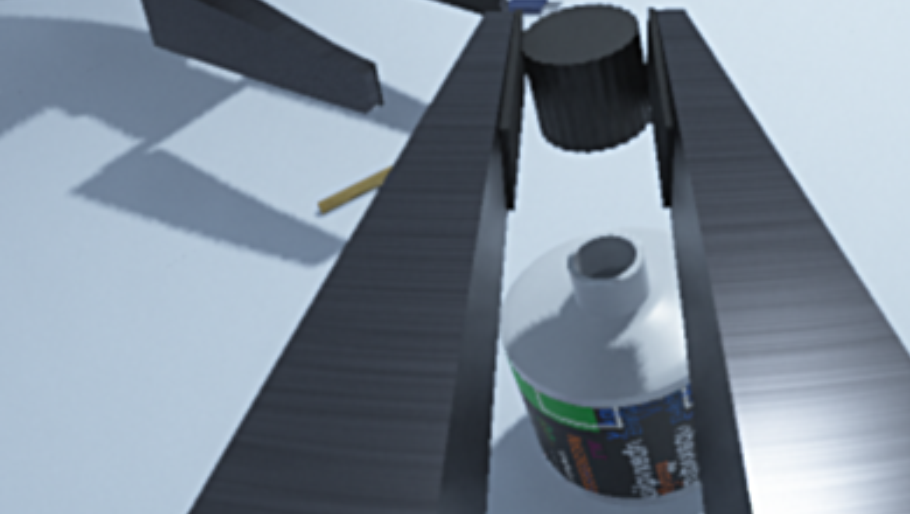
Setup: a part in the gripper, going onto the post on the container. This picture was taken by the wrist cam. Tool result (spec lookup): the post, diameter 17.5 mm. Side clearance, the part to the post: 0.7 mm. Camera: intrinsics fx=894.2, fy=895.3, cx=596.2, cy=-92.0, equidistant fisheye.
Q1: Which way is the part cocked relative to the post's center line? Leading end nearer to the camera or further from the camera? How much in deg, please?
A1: 0°

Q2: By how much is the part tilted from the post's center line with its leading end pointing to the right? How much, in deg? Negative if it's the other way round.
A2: 0

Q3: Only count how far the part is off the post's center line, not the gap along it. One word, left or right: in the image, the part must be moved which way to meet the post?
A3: left

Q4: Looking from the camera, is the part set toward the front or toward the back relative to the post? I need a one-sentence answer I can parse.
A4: It is set toward the back.

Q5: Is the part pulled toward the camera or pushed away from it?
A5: pushed
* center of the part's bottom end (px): [596, 118]
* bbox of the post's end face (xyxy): [566, 230, 643, 284]
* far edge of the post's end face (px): [600, 231]
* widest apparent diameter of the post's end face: 79 px
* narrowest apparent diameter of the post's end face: 52 px
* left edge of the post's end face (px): [566, 264]
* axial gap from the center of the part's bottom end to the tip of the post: 33.4 mm
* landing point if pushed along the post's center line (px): [620, 234]
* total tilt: 0°
